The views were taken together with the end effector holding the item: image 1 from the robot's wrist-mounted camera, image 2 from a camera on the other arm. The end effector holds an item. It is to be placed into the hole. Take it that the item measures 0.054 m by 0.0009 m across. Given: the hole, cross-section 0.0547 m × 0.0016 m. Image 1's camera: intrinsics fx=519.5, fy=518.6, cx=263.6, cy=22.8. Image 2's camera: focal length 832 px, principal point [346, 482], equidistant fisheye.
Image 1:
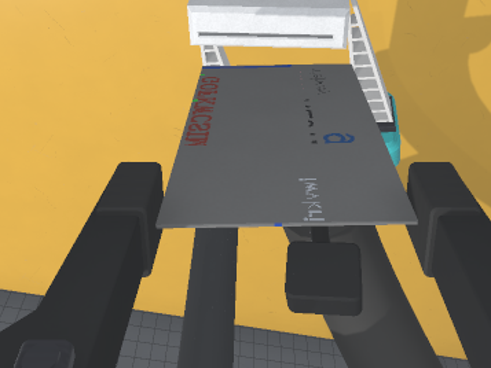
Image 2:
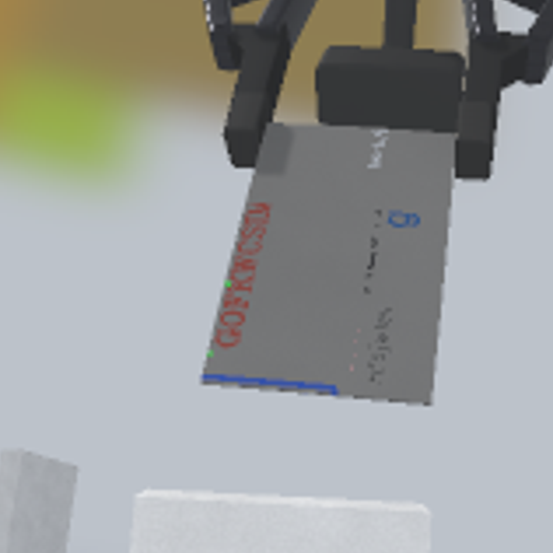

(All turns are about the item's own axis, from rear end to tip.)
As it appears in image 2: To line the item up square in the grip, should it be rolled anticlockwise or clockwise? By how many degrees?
1° anticlockwise
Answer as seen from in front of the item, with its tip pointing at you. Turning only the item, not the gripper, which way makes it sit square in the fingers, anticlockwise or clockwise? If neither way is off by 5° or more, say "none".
none
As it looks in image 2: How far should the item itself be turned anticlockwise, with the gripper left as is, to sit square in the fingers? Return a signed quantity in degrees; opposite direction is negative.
1
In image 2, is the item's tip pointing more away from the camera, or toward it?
toward
